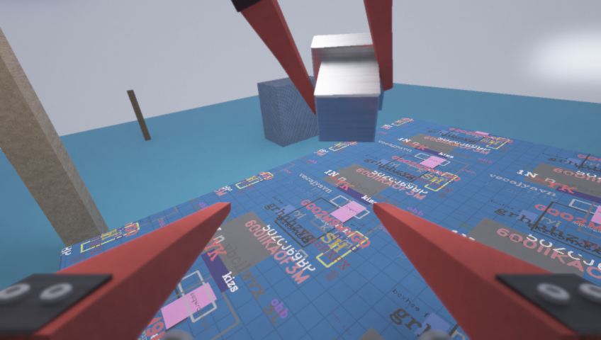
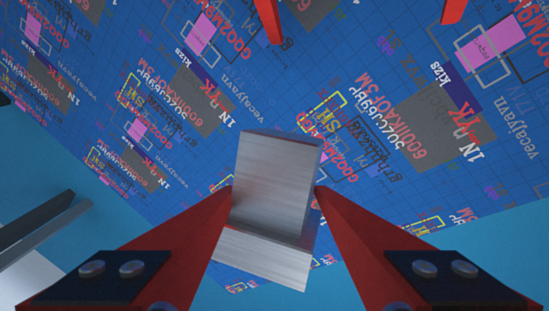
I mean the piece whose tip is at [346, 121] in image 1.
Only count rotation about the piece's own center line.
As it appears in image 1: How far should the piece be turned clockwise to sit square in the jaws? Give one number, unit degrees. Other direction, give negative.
-16
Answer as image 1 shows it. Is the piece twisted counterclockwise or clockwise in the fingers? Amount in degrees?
Clockwise, 16°
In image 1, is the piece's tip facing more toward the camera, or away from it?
Toward
